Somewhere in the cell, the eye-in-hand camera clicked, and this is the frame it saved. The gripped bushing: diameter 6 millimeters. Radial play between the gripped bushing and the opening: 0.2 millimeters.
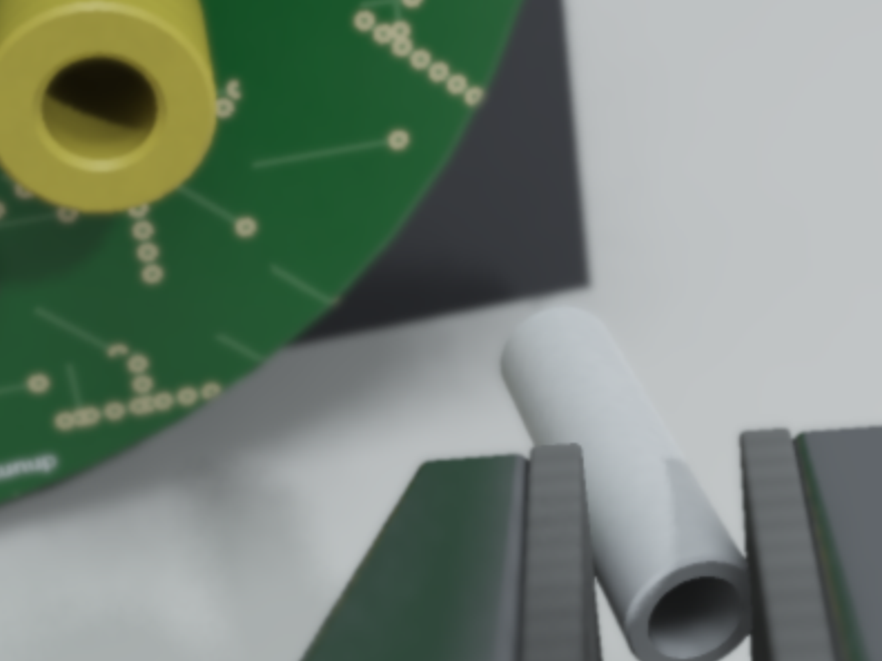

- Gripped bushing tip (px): (556, 357)
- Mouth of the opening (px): (100, 112)
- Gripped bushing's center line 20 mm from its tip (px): (684, 597)
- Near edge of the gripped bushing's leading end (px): (547, 309)
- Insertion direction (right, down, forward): [-0.27, -0.41, 0.87]
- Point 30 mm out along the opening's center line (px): (102, 374)
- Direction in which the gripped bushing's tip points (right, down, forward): [-0.31, -0.42, 0.85]
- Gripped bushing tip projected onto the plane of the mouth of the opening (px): (479, 193)
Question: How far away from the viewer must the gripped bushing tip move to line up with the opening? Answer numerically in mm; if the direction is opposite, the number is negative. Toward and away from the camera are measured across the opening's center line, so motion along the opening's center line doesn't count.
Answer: -11
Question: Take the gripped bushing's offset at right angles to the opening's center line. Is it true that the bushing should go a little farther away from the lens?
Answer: No
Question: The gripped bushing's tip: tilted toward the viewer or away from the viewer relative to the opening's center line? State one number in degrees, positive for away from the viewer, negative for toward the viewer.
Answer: -2
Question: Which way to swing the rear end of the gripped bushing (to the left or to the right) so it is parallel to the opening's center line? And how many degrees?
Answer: Left, 2°
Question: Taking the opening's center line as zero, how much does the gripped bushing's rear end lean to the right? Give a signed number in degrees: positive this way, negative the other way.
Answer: 2
